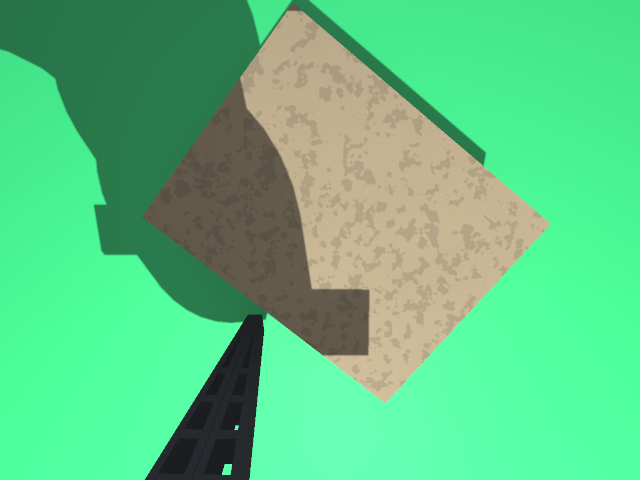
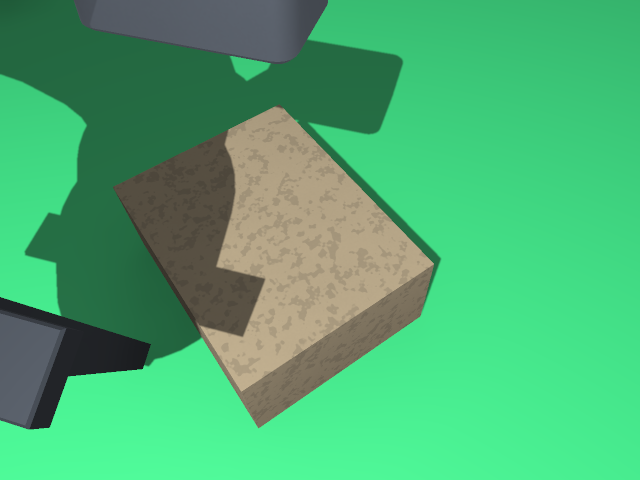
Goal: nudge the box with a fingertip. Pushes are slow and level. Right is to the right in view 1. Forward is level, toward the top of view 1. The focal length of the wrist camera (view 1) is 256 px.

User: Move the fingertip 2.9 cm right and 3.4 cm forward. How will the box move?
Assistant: It slides along with almost no turn.

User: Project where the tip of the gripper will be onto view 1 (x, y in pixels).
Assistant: [317, 251]
